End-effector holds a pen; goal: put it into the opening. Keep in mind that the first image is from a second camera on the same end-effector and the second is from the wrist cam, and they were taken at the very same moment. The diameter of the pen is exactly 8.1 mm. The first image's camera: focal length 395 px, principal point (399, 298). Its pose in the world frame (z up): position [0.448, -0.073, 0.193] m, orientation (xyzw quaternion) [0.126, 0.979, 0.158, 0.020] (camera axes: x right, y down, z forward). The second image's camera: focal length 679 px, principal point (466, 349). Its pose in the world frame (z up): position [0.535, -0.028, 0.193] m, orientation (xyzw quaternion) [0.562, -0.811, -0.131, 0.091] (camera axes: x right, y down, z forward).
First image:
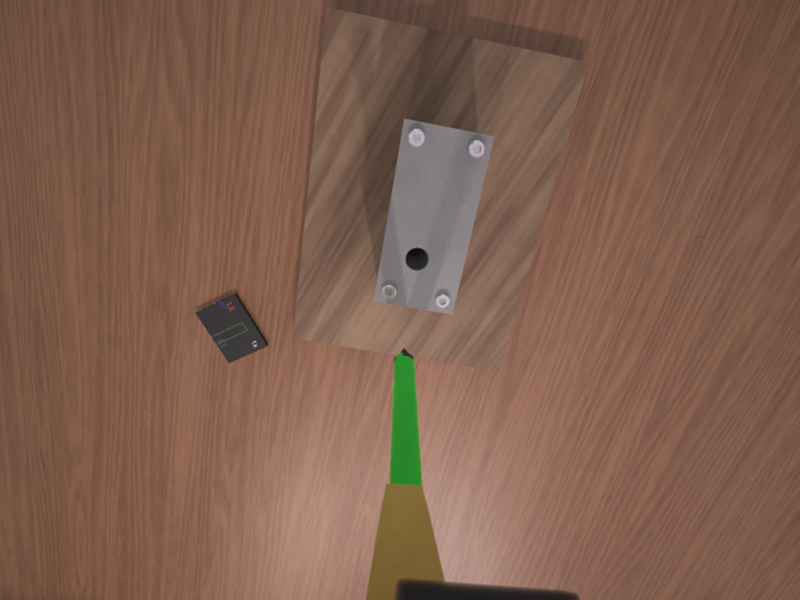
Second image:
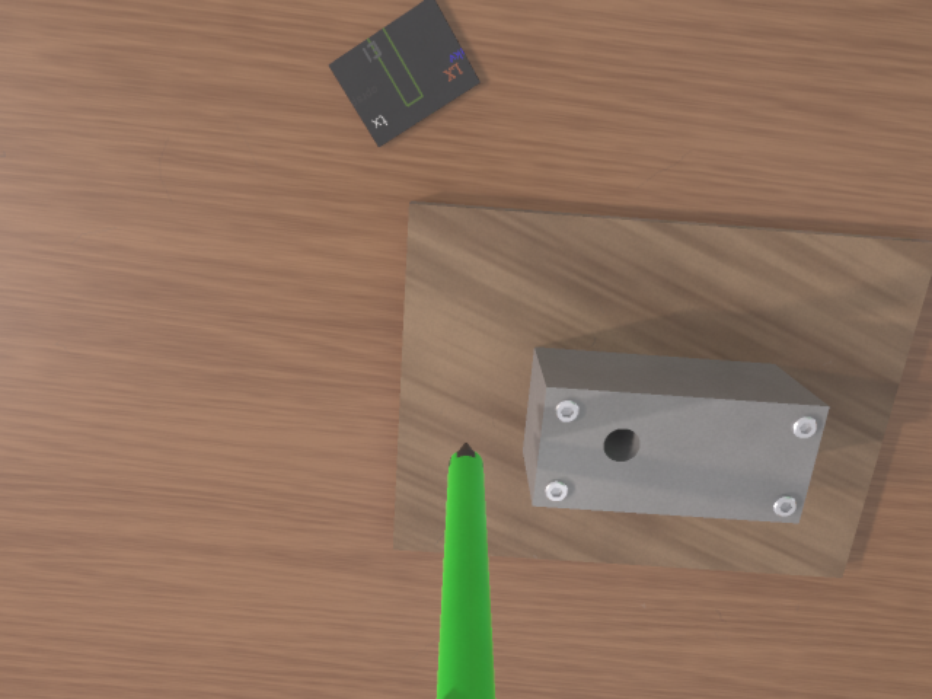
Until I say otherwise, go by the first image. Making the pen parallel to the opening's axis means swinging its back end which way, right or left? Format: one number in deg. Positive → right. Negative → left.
0

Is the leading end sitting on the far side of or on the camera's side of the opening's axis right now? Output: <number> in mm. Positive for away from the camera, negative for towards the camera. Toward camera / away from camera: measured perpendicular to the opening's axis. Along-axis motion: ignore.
38.3

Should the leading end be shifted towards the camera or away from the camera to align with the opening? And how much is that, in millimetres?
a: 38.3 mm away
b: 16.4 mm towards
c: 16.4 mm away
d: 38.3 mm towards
d

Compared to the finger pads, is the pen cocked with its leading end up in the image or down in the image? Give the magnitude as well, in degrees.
0°

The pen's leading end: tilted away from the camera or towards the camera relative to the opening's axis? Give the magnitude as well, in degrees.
0°

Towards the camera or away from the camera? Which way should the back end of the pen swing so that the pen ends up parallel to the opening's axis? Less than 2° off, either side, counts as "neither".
neither

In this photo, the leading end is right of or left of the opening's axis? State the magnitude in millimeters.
Left, 8.3 mm

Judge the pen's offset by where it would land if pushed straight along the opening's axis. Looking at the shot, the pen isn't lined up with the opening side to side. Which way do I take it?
Right
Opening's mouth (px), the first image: (417, 259)
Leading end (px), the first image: (404, 349)
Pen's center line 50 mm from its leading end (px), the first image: (405, 420)
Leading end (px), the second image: (466, 443)
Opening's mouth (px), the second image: (621, 445)
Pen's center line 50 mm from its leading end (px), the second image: (465, 566)
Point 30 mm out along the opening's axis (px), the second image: (653, 509)
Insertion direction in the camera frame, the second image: [0.00, -0.31, 0.95]
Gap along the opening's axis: 1.1 mm
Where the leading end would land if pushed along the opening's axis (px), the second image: (466, 441)
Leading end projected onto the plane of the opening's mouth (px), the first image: (404, 347)

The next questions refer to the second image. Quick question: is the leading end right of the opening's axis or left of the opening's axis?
Left
